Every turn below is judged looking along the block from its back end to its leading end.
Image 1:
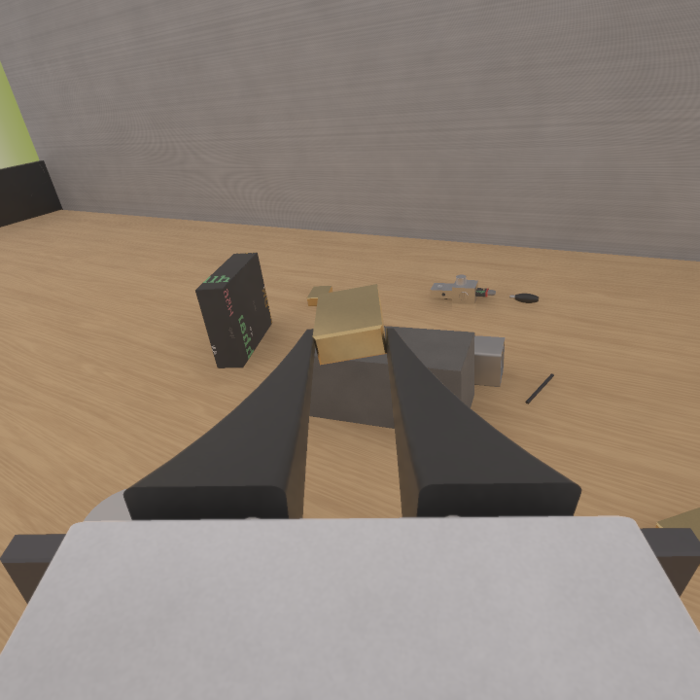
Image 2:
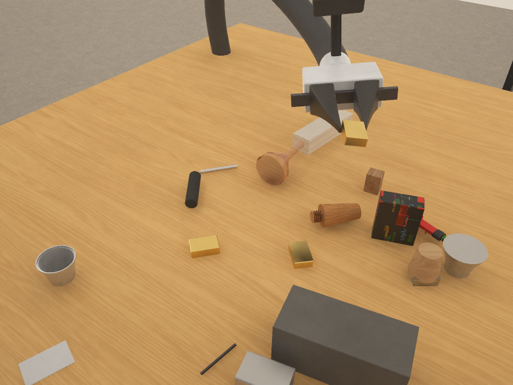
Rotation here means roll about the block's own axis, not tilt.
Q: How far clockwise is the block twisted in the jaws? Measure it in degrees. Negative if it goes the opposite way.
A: -11
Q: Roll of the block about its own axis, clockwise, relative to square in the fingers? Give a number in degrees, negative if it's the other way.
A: -11
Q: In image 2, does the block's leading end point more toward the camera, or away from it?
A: Toward
